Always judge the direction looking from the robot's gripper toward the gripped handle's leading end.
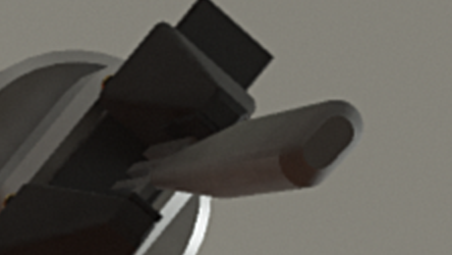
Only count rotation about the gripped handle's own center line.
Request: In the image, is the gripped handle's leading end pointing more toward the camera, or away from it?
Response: Toward

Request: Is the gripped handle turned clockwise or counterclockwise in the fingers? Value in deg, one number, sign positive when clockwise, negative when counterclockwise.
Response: -4
